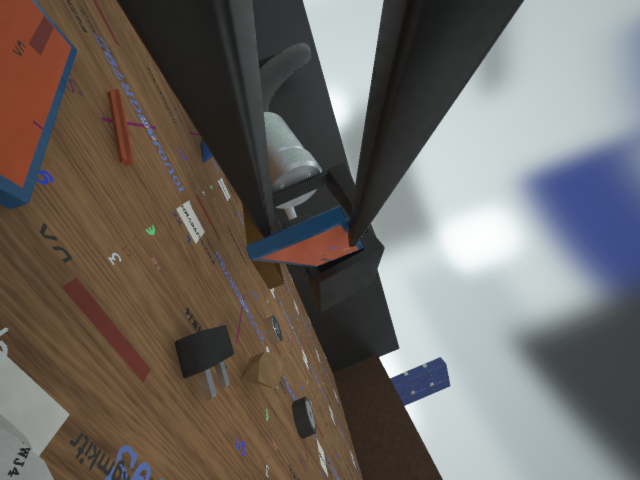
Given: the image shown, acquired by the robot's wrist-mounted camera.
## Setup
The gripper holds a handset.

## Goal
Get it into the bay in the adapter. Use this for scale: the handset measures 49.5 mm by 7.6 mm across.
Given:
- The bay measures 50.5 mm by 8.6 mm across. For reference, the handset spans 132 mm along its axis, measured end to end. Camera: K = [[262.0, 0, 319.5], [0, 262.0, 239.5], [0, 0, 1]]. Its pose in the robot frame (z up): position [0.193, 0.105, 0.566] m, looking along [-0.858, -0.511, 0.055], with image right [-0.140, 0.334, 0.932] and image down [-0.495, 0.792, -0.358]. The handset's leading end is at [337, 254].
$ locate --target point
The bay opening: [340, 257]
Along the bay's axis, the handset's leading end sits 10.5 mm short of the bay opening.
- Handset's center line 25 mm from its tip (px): [332, 252]
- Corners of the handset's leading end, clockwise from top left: [312, 260], [359, 241], [362, 247], [315, 266]
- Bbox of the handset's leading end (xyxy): [312, 241, 362, 266]
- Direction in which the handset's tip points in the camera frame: [0.21, 0.13, 0.97]

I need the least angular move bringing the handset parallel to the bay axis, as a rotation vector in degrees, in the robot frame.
[2, -19, -19]

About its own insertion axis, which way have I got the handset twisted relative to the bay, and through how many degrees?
Clockwise, through 12 degrees.

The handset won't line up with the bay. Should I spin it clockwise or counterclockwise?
Spin it 12° counterclockwise.

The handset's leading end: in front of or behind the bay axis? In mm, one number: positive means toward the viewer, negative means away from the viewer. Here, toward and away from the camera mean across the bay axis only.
2.2

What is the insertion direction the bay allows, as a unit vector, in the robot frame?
[-0.99, 0.00, -0.12]

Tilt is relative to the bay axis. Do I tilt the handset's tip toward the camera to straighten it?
Yes.

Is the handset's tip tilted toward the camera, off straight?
No.

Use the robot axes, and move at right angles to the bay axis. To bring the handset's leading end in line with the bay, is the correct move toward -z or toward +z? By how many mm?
4.4 mm +z

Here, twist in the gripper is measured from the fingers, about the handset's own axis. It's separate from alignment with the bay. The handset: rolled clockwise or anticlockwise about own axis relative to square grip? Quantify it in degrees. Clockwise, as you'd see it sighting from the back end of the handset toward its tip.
22 deg anticlockwise
